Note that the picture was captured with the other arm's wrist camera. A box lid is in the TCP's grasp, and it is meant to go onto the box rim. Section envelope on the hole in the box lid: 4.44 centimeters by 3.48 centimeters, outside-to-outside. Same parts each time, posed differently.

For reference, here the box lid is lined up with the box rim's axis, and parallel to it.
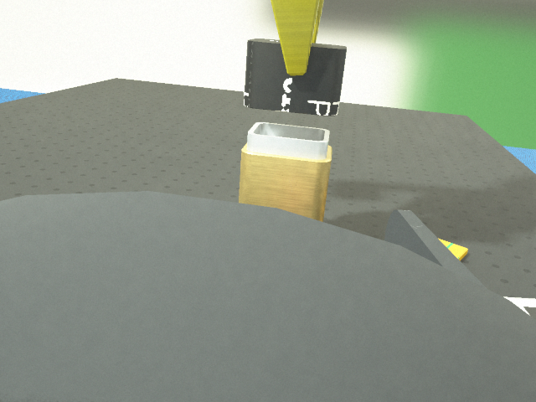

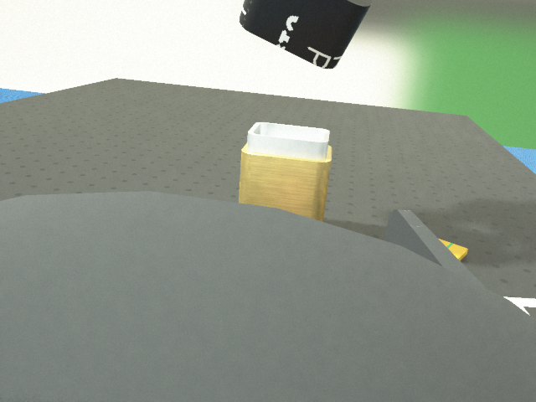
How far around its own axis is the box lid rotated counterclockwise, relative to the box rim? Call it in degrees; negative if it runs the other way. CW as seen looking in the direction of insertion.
-2
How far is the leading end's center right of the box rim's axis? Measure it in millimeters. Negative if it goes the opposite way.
-3
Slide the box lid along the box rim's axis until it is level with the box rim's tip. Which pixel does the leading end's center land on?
(284, 139)
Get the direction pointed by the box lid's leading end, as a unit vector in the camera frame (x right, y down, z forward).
[-0.33, 0.57, 0.75]

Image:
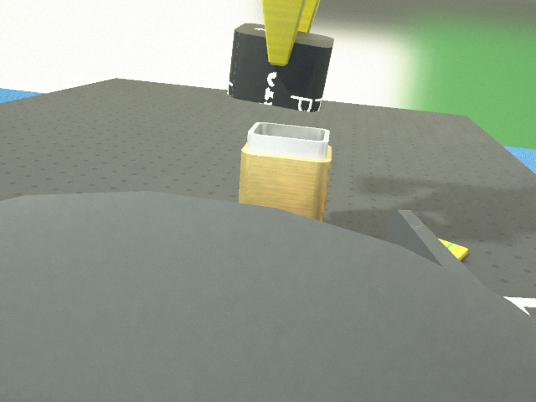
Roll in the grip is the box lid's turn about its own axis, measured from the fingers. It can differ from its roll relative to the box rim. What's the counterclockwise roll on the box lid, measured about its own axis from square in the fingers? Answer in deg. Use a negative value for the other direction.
4
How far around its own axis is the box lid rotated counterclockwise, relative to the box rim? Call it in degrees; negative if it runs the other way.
0
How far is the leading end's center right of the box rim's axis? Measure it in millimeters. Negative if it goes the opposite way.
-9
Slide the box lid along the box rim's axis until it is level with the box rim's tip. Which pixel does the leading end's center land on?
(273, 128)
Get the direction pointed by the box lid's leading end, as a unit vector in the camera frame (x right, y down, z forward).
[-0.14, 0.87, 0.47]

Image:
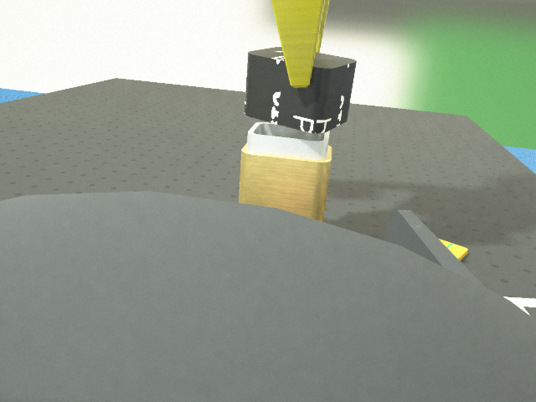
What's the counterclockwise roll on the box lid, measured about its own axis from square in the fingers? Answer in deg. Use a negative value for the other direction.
-24
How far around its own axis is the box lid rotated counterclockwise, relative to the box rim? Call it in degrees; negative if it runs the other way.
-24
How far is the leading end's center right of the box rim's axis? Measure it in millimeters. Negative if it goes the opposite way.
2
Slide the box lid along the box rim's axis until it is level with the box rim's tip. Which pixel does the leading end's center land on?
(294, 131)
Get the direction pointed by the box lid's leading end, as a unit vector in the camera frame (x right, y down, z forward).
[-0.08, 0.89, 0.45]

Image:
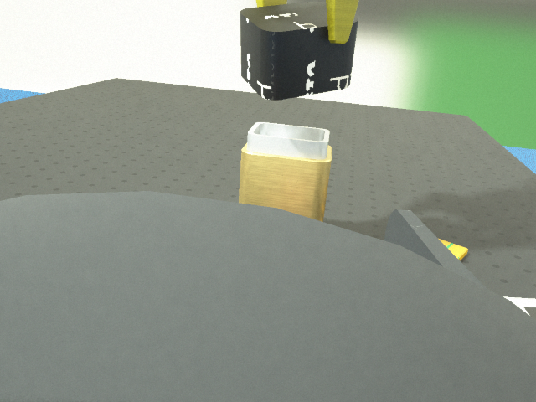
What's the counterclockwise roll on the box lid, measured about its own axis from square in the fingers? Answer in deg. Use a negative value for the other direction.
-15
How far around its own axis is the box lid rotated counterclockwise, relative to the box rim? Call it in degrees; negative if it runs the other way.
32
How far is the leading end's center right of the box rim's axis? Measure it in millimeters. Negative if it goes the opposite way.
0
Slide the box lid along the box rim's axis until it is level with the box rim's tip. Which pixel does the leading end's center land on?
(289, 134)
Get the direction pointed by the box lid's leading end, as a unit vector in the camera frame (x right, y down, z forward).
[-0.01, 0.79, 0.61]

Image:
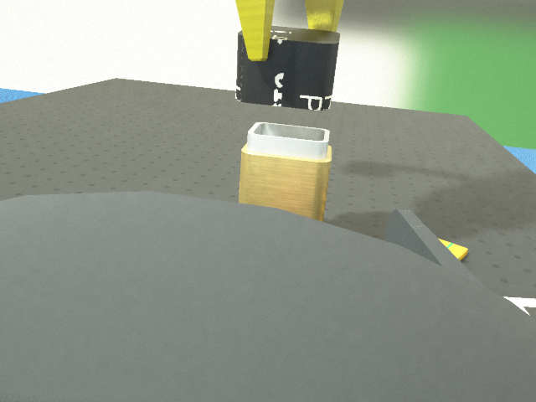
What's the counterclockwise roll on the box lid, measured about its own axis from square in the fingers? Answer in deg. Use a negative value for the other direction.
31
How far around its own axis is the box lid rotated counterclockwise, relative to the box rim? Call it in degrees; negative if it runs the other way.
0
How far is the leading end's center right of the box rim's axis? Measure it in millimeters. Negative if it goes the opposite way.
-4
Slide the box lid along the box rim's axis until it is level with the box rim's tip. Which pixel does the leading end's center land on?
(282, 130)
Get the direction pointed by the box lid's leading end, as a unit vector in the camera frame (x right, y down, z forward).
[-0.06, 0.87, 0.48]

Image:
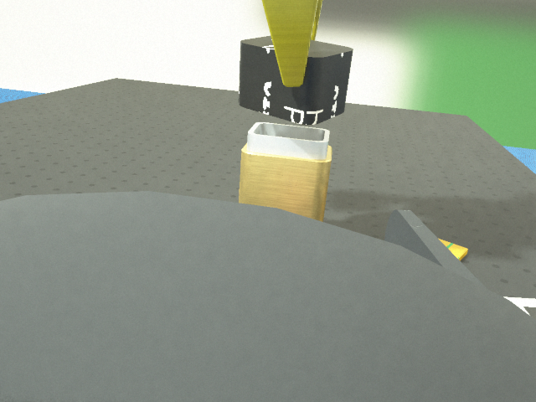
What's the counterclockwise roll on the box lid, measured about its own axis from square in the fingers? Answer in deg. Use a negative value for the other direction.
-29
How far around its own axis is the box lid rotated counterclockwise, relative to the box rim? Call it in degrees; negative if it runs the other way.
-29
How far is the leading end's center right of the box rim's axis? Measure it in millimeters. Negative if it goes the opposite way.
-1
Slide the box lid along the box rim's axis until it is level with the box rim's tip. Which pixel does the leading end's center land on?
(288, 132)
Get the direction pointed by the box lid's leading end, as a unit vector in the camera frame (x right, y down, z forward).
[-0.06, 0.88, 0.48]
